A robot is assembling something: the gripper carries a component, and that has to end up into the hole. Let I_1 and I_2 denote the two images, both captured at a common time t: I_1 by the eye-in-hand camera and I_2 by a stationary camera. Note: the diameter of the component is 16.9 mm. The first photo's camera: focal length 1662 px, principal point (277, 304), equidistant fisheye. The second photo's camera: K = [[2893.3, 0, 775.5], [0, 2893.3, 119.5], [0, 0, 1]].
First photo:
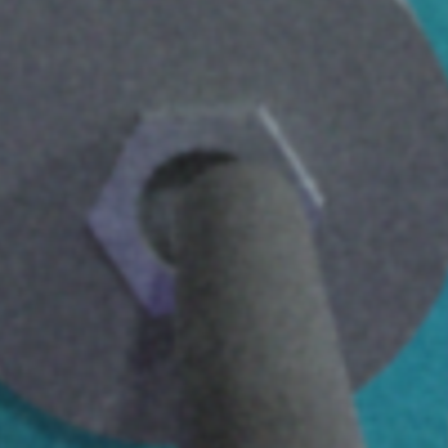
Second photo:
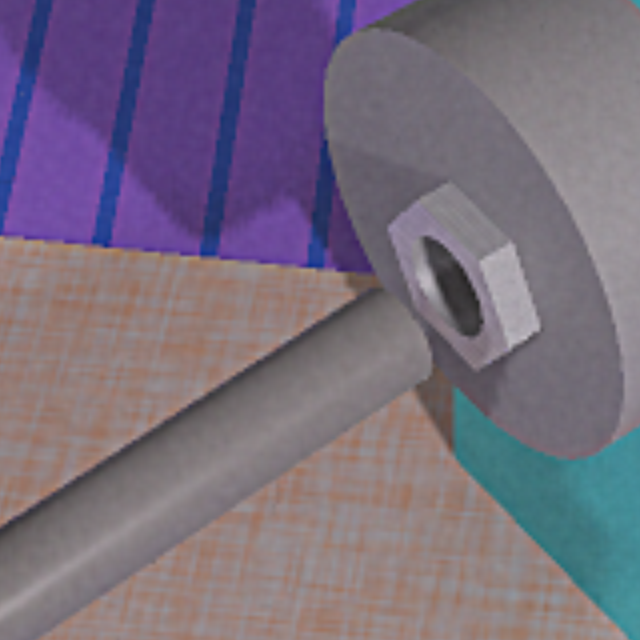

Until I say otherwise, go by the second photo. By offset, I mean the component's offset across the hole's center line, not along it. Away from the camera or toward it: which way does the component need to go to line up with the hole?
away

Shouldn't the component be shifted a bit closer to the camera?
No

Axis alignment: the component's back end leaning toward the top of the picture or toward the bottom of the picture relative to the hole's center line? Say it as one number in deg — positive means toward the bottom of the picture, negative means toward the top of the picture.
2

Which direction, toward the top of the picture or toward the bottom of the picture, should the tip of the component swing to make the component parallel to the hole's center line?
Down
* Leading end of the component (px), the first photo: (239, 224)
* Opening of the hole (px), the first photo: (204, 216)
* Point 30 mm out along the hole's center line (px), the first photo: (199, 293)
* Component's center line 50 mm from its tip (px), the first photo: (261, 385)
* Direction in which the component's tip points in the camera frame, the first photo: [-0.07, -0.36, 0.93]
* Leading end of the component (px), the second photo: (398, 332)
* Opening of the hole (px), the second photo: (447, 286)
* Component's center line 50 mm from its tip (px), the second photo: (139, 503)
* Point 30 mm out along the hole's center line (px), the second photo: (295, 376)
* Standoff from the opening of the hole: 13 mm
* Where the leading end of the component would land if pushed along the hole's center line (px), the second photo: (465, 292)
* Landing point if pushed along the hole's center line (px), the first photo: (239, 194)
